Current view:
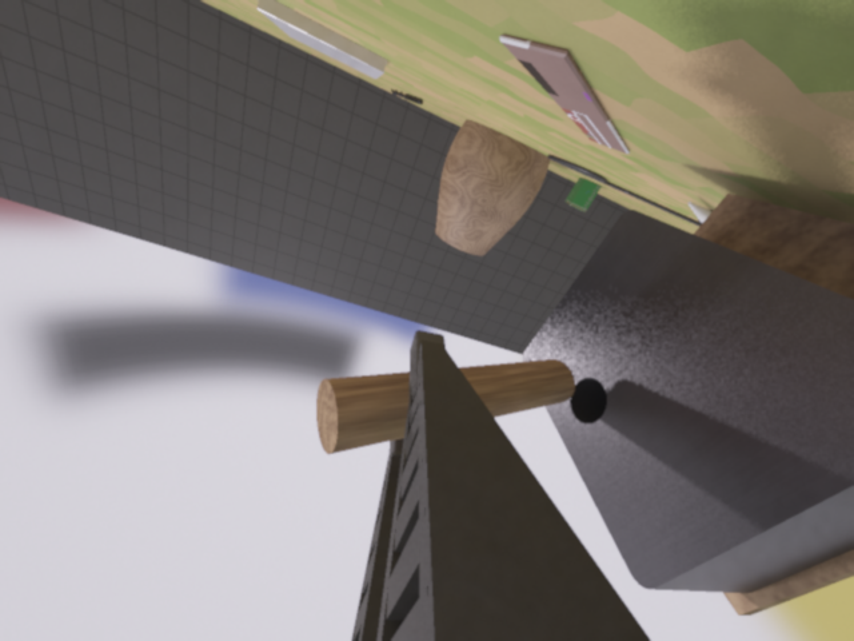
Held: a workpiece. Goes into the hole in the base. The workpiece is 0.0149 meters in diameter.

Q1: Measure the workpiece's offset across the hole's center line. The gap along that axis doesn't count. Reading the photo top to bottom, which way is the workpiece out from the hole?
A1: Toward the top
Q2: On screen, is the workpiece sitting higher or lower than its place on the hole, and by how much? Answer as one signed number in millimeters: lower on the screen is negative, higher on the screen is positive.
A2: +3.6 mm
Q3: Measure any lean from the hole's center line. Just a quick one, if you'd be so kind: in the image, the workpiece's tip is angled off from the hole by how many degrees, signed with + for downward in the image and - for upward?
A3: -14.2°
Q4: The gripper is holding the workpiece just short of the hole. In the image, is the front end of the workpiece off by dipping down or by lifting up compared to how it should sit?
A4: up
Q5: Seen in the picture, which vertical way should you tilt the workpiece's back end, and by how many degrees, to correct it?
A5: Up, 14.2°
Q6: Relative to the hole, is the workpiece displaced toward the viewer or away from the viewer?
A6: Away from the viewer
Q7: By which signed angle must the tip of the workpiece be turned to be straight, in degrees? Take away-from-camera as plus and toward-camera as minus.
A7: -17.6°
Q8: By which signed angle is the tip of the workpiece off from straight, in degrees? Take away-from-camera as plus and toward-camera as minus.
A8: +17.6°
